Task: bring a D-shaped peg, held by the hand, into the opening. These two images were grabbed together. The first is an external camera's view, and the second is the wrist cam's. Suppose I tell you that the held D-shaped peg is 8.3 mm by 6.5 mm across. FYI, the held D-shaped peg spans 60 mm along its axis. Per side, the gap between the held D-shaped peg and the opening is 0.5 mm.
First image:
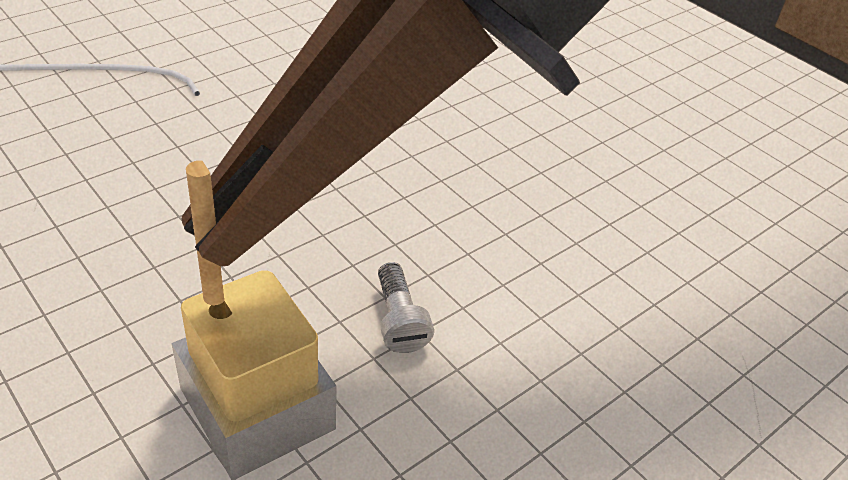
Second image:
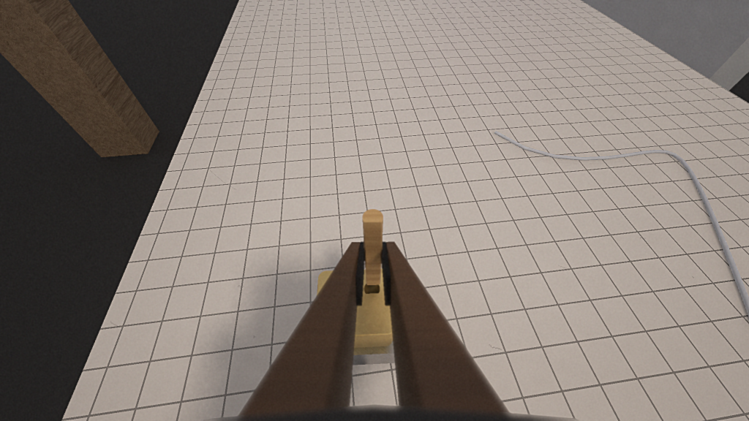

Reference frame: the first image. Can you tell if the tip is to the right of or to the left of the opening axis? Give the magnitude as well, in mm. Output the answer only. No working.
Left, 1.7 mm
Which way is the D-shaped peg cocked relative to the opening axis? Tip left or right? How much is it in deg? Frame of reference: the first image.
0°
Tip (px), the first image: [214, 296]
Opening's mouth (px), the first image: [221, 309]
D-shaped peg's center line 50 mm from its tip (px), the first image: [202, 193]
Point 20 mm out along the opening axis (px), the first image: [216, 272]
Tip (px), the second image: [373, 280]
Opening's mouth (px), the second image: [372, 288]
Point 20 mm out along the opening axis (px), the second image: [372, 273]
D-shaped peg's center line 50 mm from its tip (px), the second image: [372, 231]
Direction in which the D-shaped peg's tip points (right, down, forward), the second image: [0.00, 0.61, 0.79]
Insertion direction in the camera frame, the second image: [-0.01, 0.61, 0.79]
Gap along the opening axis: 7.2 mm
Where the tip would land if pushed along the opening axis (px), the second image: [373, 286]
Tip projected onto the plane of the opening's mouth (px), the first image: [216, 309]
